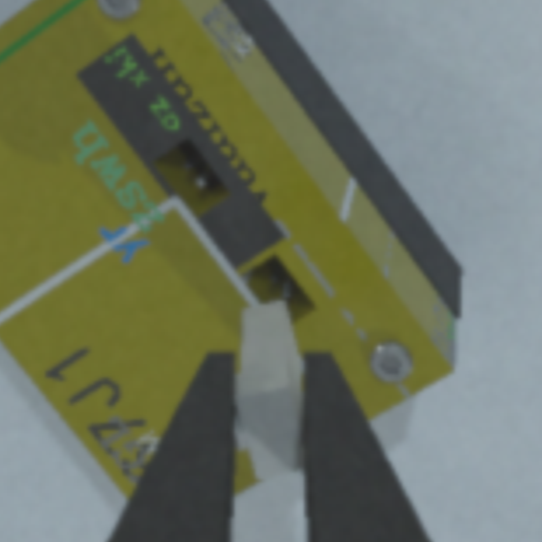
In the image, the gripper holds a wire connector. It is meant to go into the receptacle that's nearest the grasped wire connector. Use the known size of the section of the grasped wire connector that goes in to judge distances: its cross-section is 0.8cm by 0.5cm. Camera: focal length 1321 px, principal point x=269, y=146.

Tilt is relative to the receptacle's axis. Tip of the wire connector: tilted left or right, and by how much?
Left by 7°
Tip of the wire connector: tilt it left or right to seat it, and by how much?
Right by 7°
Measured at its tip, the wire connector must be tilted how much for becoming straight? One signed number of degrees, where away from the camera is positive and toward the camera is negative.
-4°
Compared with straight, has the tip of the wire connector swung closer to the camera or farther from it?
farther
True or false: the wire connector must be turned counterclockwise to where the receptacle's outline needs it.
True
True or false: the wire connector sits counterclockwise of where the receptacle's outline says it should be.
False.
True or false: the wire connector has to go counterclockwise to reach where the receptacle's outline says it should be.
True.
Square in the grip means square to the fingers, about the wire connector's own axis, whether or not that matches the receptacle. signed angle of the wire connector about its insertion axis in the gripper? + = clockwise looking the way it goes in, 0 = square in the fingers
-14°
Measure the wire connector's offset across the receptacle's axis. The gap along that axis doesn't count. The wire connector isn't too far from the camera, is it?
Yes, it is.
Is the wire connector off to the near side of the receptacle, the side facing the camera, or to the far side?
far
